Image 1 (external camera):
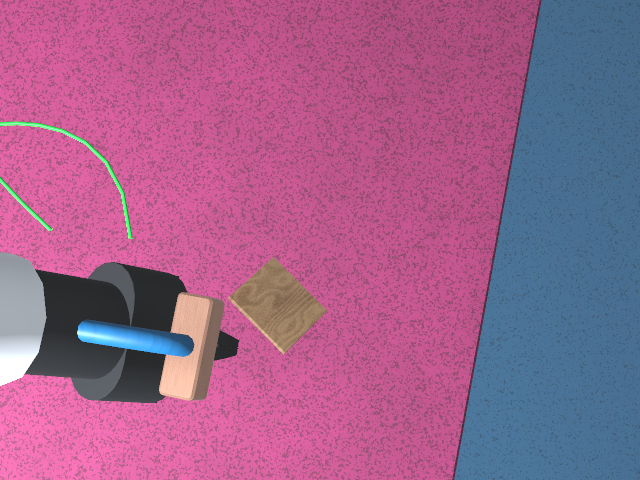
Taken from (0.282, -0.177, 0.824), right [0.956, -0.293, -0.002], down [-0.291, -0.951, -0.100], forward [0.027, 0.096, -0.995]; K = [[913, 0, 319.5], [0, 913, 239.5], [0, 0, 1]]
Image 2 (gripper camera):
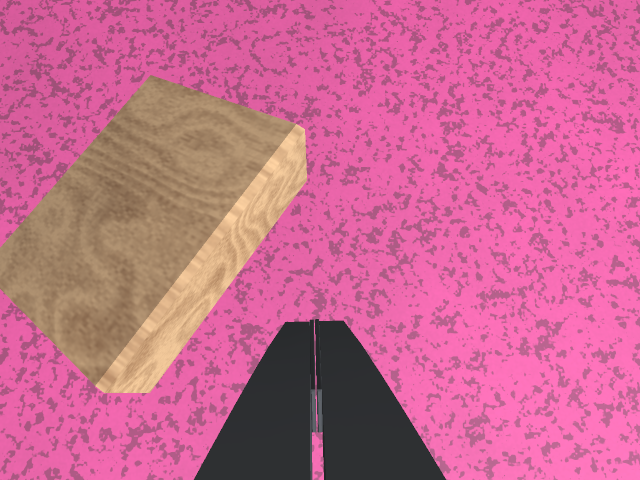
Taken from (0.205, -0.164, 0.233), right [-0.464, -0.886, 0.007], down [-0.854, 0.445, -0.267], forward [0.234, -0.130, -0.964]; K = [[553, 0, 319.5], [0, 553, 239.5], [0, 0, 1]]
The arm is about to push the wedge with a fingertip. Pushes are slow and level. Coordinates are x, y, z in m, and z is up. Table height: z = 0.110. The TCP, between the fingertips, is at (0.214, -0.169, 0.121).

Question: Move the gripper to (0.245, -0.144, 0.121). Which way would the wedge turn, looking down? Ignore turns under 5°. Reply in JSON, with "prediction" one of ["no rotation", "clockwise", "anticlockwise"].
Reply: {"prediction": "clockwise"}

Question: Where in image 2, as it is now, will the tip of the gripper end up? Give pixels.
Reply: (145, 261)

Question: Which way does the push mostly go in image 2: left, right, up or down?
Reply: left

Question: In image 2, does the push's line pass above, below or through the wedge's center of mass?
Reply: Below it

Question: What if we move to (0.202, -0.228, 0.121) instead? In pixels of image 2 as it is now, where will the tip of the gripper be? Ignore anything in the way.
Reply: (593, 260)
